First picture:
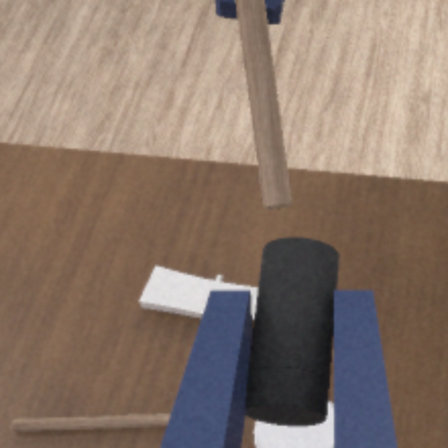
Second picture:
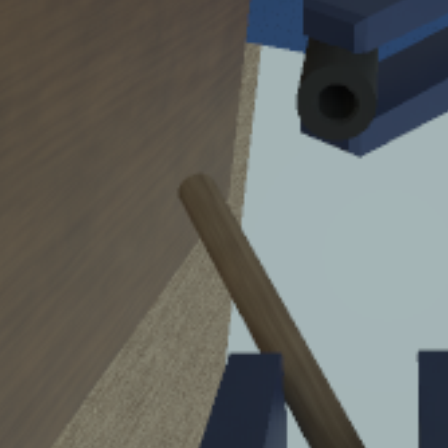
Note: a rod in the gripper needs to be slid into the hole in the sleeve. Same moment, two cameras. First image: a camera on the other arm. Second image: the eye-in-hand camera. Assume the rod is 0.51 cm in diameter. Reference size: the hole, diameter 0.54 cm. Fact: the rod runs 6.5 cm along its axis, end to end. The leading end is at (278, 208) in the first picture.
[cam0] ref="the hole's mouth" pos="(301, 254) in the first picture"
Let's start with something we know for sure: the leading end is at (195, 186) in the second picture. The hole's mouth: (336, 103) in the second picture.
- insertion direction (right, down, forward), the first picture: [-0.07, 0.89, -0.46]
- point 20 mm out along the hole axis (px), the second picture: (329, 163)
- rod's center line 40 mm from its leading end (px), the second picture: (314, 406)
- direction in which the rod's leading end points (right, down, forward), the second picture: [-0.43, -0.63, 0.65]
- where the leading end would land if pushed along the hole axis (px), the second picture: (212, 136)
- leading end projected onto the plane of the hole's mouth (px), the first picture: (268, 296)

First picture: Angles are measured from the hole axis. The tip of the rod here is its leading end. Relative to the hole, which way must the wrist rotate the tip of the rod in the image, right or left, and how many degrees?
Left, 14.0 degrees

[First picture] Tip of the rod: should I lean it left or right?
Left.

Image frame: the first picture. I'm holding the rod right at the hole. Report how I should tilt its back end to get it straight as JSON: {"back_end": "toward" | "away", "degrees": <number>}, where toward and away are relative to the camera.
{"back_end": "away", "degrees": 26.1}

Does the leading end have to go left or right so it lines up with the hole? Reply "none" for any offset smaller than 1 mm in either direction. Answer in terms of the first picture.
right

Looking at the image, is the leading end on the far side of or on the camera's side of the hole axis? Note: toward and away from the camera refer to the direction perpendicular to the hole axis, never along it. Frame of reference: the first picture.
far side

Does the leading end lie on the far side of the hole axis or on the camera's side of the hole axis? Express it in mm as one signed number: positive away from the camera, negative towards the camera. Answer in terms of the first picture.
+17.9
